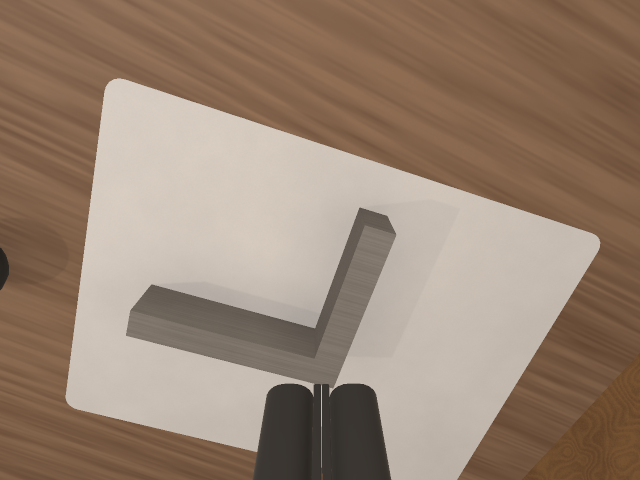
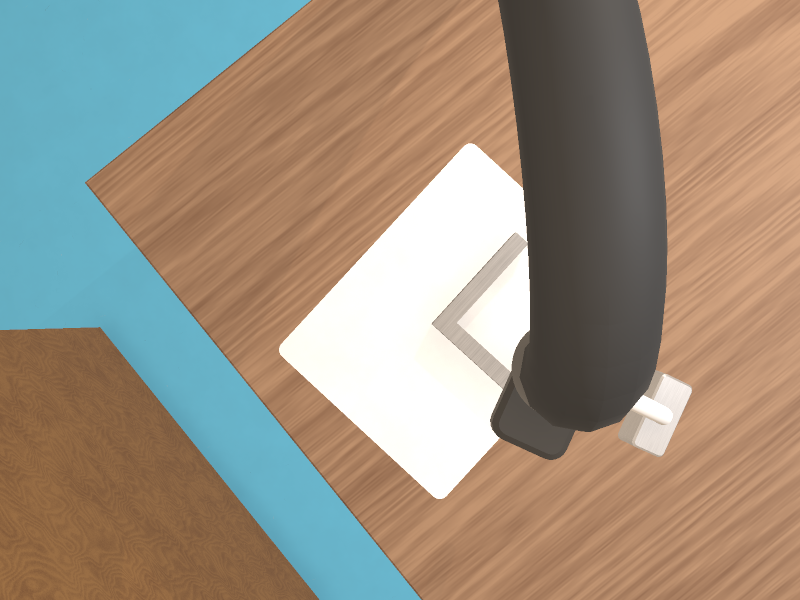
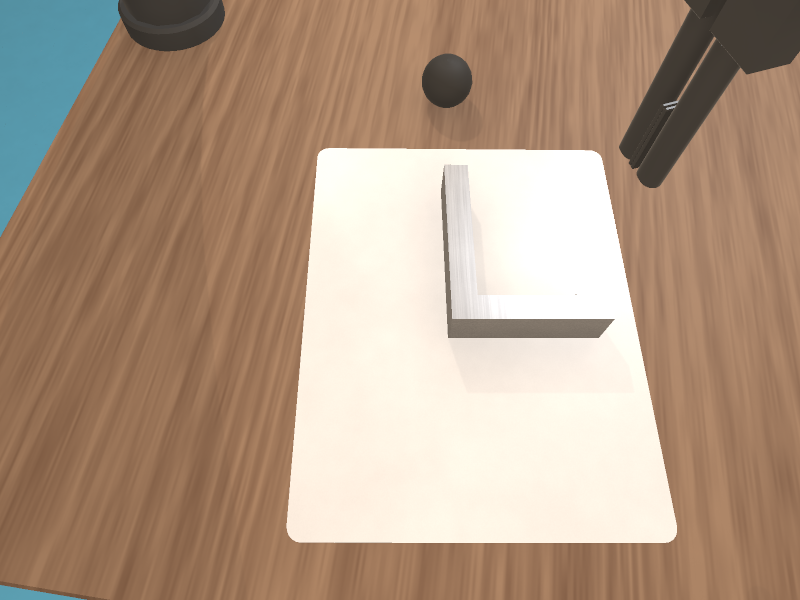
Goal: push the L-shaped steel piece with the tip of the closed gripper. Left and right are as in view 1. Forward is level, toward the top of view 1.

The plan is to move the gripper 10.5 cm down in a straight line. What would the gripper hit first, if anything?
Nothing
